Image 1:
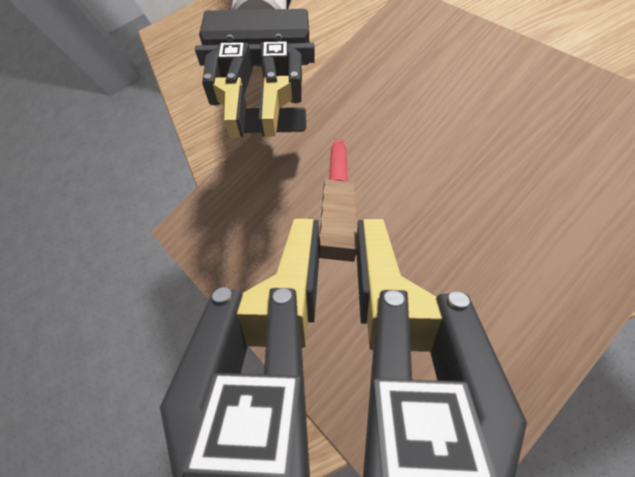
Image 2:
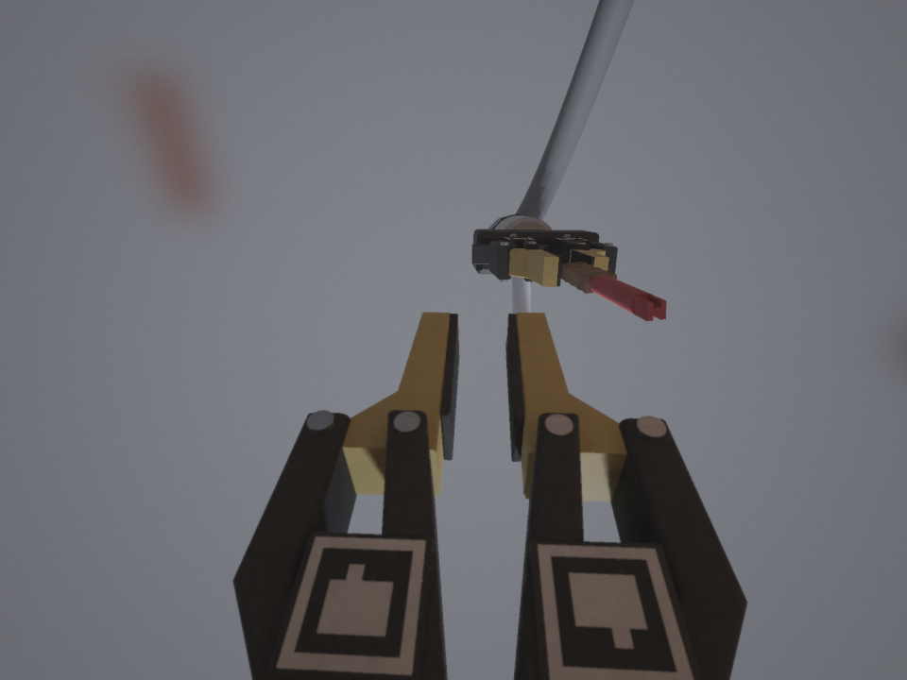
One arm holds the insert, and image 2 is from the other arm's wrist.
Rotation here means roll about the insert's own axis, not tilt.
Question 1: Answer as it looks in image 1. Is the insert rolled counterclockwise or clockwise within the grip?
clockwise

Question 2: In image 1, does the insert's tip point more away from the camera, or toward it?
away
